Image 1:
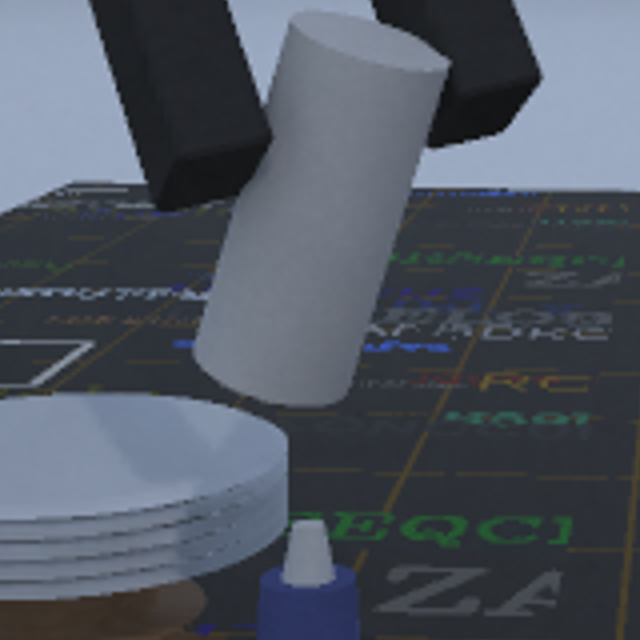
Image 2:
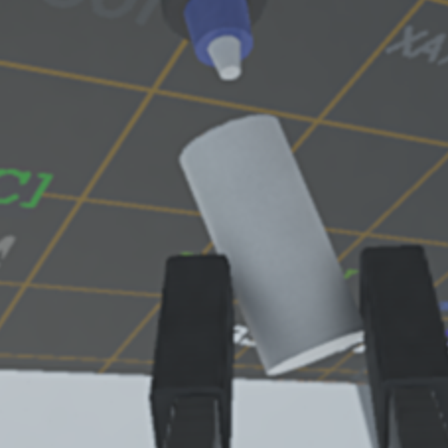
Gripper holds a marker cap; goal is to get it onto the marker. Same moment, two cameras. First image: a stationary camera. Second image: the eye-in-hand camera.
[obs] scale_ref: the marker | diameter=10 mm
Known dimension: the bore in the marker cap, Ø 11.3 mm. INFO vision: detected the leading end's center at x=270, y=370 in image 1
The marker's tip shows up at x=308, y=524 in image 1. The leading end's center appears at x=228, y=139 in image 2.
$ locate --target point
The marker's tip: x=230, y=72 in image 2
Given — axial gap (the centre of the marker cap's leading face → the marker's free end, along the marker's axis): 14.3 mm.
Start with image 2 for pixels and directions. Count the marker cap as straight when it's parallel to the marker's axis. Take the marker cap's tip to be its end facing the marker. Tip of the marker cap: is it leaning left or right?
Left.

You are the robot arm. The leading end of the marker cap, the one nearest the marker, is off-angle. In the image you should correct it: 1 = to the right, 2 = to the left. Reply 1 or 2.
1

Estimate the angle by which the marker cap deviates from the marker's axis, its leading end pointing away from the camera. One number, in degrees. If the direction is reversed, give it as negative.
-16.8

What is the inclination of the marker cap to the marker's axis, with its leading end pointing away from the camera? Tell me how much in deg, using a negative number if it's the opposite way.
-16.8

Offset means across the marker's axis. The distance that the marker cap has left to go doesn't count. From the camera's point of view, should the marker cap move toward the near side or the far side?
Toward the far side.

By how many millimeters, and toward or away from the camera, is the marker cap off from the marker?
3.4 mm toward the camera.
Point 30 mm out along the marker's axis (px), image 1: x=309, y=208
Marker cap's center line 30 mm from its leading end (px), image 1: x=359, y=78
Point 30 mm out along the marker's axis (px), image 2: x=268, y=238
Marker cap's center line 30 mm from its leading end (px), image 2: x=307, y=328
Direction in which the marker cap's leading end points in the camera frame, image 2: [-0.37, -0.91, 0.16]
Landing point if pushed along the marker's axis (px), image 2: x=211, y=62
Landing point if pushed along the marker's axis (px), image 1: x=270, y=518
